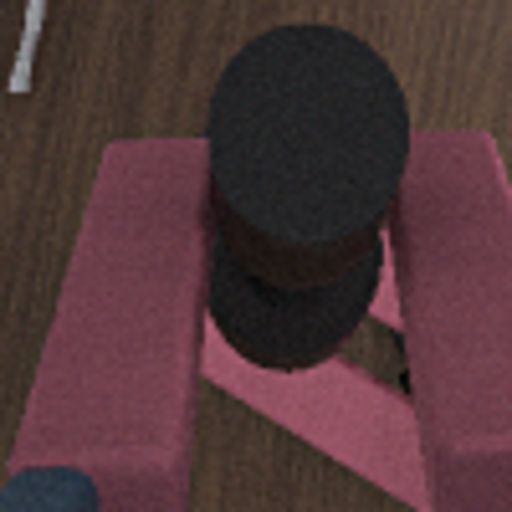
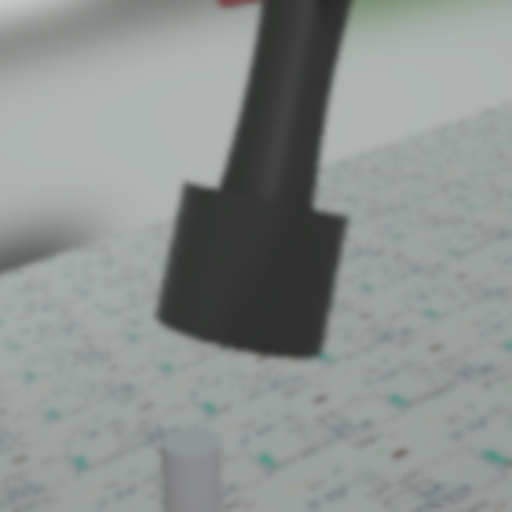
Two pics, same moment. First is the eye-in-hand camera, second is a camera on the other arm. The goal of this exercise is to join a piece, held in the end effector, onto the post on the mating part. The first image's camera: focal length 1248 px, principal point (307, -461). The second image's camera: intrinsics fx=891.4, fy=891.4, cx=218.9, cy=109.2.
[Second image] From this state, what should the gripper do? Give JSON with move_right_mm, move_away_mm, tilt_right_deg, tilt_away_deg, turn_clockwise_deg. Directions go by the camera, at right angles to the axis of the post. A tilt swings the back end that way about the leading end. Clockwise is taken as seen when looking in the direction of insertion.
{"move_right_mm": -4.8, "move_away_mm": -1.8, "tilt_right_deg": -13, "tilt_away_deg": -13, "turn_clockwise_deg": 0}
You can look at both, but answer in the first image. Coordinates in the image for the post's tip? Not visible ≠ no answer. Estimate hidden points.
(270, 307)
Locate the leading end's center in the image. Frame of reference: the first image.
(287, 271)
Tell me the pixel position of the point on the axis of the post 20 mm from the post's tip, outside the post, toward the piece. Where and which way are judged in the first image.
(290, 351)
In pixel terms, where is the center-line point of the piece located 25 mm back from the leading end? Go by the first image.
(294, 225)
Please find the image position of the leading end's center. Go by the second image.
(237, 336)
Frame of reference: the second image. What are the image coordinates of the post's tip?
(191, 441)
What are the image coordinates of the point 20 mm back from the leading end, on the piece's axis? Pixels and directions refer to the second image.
(277, 143)
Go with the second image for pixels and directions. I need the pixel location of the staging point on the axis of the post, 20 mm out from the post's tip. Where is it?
(188, 249)
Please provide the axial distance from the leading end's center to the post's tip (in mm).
10.3
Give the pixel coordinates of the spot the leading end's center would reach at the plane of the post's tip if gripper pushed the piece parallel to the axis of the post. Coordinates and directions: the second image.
(237, 431)
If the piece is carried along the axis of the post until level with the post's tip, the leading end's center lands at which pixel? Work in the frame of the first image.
(277, 255)
